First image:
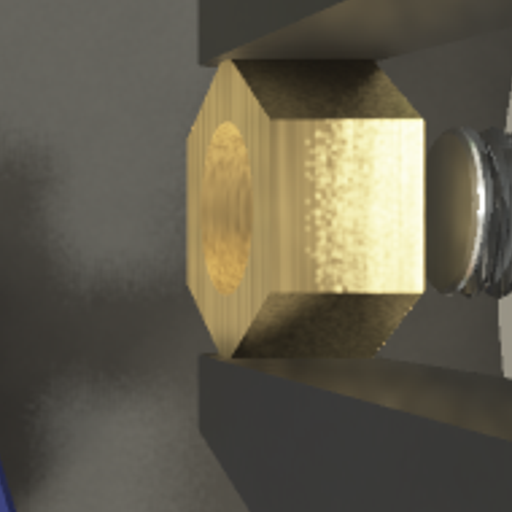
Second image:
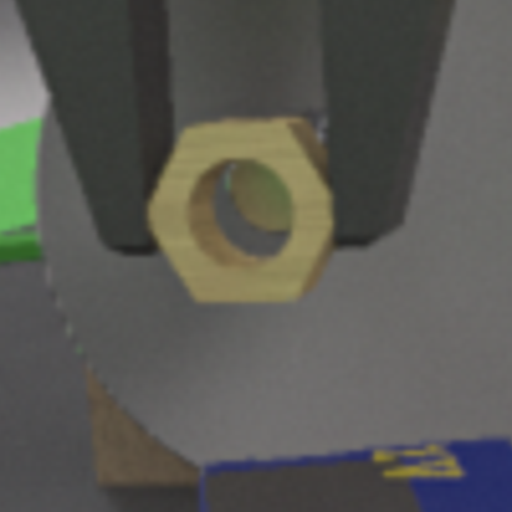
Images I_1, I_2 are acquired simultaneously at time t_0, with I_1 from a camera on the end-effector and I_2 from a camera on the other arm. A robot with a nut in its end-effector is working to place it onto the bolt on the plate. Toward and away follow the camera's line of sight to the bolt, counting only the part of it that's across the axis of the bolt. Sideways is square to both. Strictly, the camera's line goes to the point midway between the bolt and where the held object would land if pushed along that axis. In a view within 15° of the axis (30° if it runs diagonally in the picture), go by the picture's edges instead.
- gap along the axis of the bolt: 4 mm
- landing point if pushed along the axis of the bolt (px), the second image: (275, 198)
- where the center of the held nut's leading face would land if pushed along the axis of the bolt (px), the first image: (434, 211)
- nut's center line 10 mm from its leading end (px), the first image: (228, 208)
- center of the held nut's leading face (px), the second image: (264, 205)
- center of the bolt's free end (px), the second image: (274, 184)
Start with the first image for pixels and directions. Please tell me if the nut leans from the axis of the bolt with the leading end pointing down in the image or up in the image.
up
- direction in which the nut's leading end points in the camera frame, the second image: [0.26, -0.22, 0.94]
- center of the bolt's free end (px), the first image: (442, 211)
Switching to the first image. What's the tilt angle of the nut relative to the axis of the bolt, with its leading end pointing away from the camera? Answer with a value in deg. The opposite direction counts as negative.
4
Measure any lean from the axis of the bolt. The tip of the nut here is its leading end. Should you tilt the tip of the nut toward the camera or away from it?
toward
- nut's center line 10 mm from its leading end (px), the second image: (240, 213)
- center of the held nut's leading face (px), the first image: (370, 208)
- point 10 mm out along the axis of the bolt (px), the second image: (249, 198)
